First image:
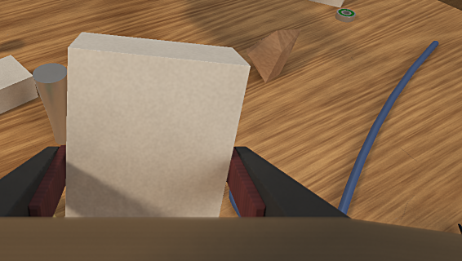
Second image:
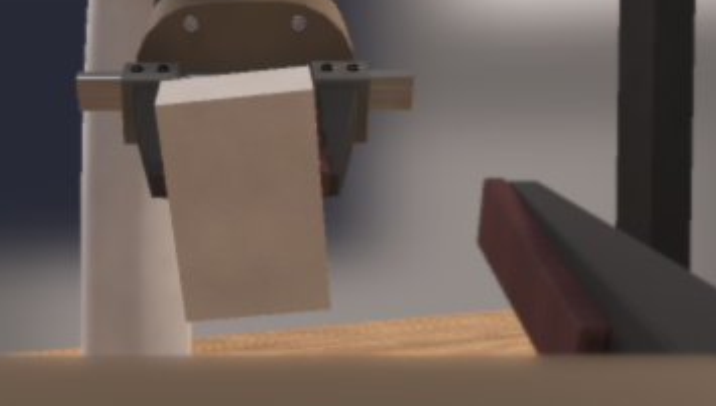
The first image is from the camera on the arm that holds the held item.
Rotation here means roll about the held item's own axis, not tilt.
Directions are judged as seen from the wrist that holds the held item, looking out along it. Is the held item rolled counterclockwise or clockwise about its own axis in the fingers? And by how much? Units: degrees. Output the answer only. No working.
Clockwise, 6°
